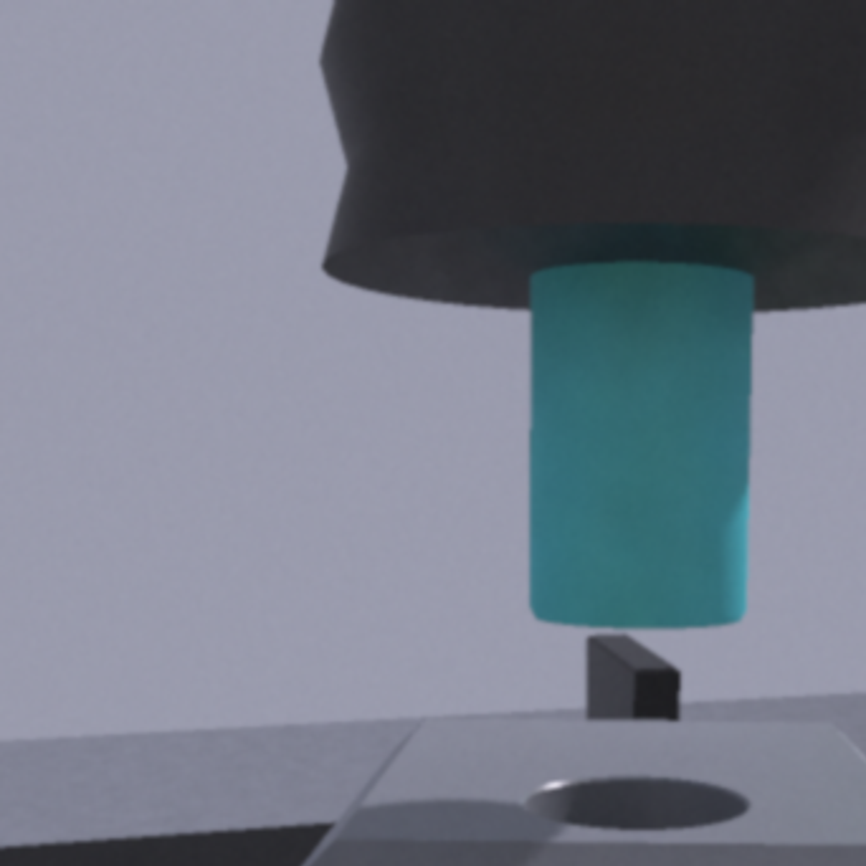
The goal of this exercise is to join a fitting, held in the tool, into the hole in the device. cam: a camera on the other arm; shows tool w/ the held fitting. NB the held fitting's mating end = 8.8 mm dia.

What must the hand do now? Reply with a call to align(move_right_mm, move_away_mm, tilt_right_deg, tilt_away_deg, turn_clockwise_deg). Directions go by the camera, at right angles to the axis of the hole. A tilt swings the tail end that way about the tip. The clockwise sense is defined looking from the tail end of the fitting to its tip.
align(0.0, 0.0, 0, 0, 0)
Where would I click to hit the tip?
(637, 617)
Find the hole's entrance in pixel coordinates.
(635, 801)
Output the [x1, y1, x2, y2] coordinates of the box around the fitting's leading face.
[534, 607, 741, 629]
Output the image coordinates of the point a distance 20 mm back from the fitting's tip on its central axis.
(644, 108)
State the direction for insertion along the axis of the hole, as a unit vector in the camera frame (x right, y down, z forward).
[-0.01, 0.99, 0.10]
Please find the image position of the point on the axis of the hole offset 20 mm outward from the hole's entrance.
(641, 305)
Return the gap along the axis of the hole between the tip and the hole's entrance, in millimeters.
7.6 mm
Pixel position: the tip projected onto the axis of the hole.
(637, 617)
